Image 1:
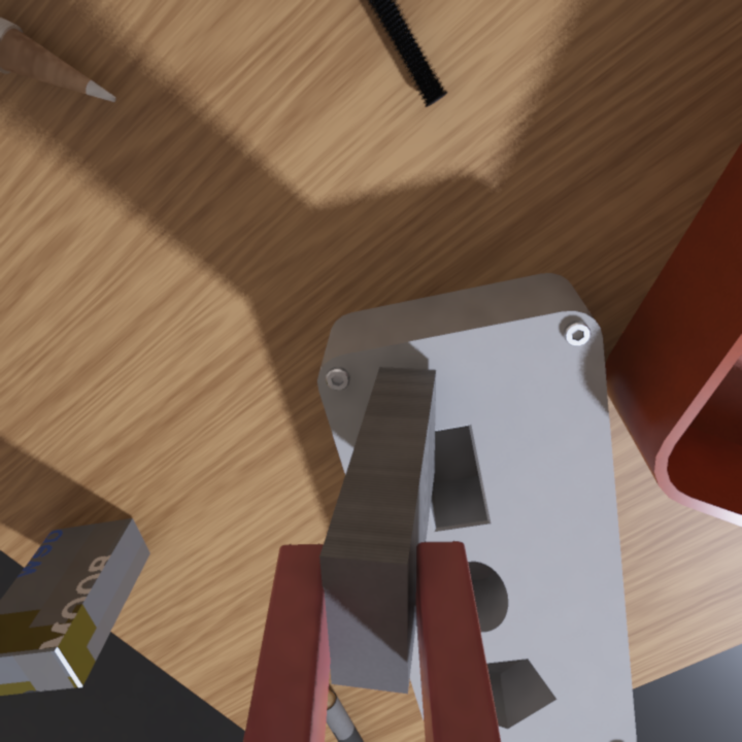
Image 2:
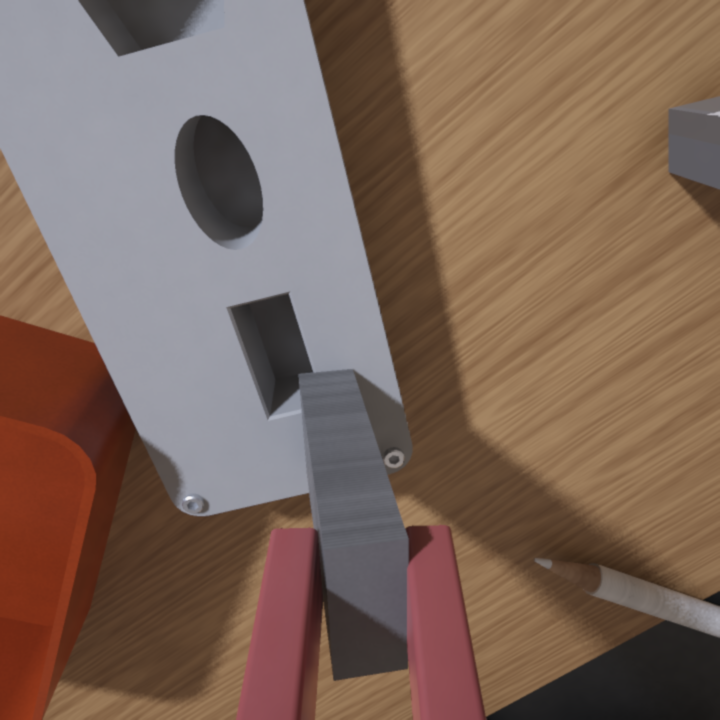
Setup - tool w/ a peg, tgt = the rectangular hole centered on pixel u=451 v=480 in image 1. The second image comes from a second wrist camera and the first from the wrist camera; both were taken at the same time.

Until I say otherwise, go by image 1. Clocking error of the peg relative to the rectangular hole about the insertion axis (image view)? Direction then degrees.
CW 12 deg
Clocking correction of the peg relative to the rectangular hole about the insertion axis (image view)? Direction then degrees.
CCW 12 deg
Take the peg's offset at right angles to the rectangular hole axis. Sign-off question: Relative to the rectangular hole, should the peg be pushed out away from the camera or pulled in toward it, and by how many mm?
Out away from the camera, 18.7 mm
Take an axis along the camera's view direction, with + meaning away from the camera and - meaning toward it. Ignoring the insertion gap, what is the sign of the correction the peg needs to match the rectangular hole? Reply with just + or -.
+
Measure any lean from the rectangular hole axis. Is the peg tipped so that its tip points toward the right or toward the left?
Its tip points toward the right.
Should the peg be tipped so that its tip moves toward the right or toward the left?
Its tip should move toward the left.
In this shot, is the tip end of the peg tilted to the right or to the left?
It's tilted to the right.
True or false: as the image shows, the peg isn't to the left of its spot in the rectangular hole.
False
